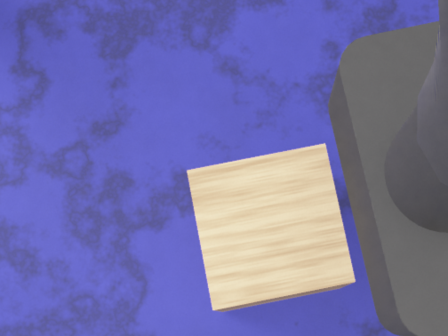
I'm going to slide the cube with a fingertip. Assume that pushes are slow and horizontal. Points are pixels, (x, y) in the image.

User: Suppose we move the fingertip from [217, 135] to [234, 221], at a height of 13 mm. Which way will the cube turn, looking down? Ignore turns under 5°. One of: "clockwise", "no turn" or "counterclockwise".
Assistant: counterclockwise
